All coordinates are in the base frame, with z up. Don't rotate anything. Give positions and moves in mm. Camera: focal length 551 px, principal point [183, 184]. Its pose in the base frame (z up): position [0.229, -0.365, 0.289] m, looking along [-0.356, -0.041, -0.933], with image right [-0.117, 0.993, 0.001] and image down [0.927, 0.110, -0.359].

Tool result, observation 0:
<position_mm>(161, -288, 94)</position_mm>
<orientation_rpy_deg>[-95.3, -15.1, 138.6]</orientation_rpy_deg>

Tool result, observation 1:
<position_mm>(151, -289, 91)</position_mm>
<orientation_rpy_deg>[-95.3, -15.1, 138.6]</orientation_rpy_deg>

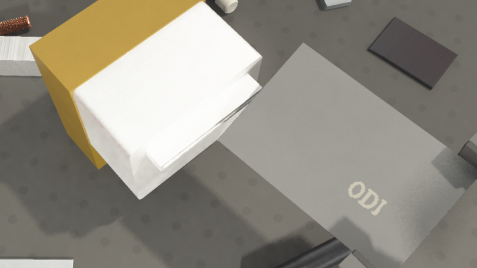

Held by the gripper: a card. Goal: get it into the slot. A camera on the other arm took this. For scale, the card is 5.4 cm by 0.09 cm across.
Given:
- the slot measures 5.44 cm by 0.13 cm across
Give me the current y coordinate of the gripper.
-289
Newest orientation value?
[-95.3, -15.1, 138.6]
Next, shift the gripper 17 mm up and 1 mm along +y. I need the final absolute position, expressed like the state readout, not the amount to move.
(151, -288, 108)
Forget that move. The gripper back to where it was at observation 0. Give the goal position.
(161, -288, 94)
